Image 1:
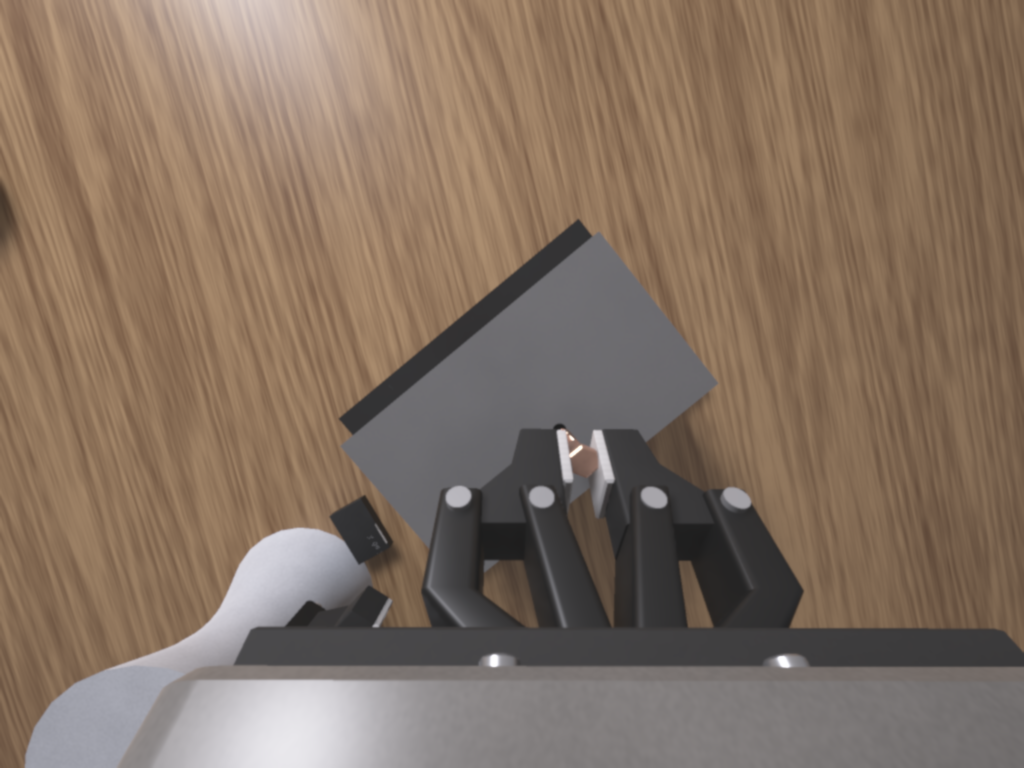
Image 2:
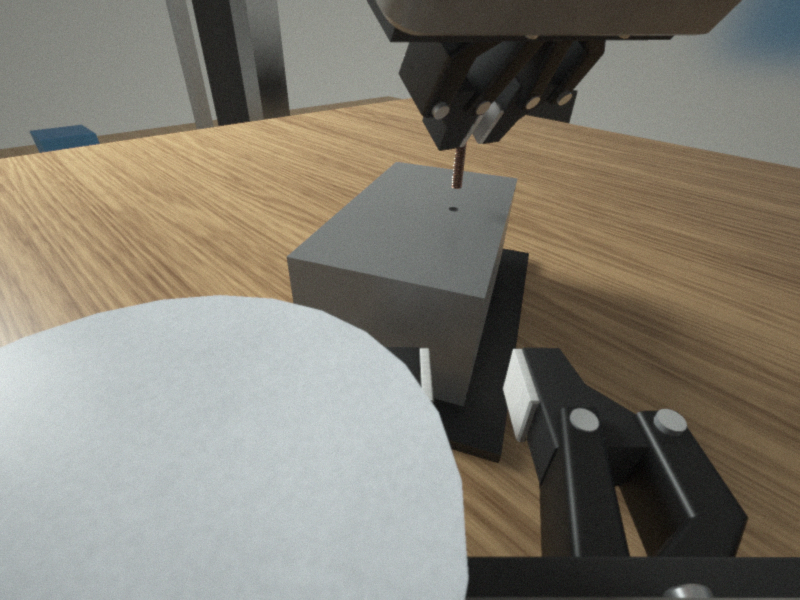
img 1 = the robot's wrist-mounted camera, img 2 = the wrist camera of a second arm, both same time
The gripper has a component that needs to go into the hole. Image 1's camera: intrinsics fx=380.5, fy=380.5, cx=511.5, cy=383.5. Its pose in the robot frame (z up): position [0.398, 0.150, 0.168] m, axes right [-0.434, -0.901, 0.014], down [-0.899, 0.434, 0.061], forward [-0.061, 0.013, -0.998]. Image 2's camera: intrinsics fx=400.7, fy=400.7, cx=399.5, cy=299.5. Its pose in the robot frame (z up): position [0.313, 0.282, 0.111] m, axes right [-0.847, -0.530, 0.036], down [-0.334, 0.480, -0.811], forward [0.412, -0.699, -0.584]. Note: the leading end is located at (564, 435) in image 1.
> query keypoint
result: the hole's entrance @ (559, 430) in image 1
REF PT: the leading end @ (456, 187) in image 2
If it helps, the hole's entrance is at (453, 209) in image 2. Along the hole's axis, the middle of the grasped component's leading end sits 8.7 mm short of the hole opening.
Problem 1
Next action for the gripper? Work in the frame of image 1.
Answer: It's lined up and straight, so push it straight in.
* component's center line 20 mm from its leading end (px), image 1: (576, 451)
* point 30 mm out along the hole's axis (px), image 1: (577, 453)
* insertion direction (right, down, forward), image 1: [-0.01, -0.06, 1.00]
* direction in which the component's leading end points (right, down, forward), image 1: [-0.01, -0.06, 1.00]
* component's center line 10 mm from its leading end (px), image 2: (459, 160)
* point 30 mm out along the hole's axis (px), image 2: (463, 127)
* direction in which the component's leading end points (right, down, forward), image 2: [-0.03, 0.81, 0.58]
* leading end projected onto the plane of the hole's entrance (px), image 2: (453, 209)
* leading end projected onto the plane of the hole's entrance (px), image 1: (560, 429)
